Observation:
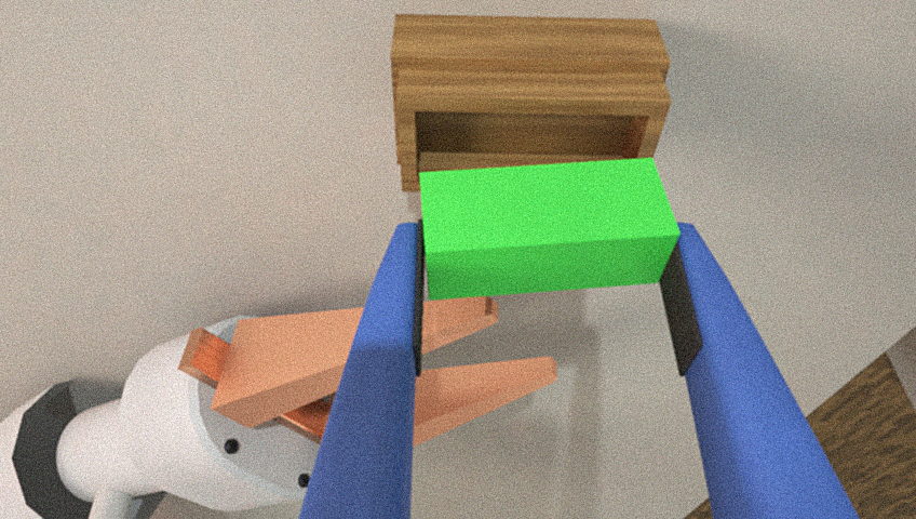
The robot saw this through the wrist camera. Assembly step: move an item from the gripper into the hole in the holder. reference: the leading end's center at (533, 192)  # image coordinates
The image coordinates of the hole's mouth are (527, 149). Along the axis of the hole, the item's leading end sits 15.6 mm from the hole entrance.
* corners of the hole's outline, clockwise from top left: (414, 111), (649, 115), (629, 184), (416, 180)
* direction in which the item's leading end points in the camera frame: [-0.09, -0.81, 0.58]
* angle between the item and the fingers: 5.2°
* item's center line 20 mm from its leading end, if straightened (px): (540, 261)
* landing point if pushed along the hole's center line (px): (528, 145)
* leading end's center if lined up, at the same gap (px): (532, 195)
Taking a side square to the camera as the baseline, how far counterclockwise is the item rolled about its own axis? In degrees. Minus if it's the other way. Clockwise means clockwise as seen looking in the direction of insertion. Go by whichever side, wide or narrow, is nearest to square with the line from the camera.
-13.3
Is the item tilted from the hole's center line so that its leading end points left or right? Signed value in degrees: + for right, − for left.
-4.3
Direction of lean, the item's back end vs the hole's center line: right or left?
right
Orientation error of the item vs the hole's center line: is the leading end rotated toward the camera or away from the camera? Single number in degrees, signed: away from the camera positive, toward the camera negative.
-5.4
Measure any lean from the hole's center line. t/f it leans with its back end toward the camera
false
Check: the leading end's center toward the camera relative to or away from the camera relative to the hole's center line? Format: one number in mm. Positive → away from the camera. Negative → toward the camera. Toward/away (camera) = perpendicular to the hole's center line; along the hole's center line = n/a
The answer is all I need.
-1.1
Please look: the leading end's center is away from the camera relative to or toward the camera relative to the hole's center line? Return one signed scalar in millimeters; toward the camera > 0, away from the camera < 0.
+1.1
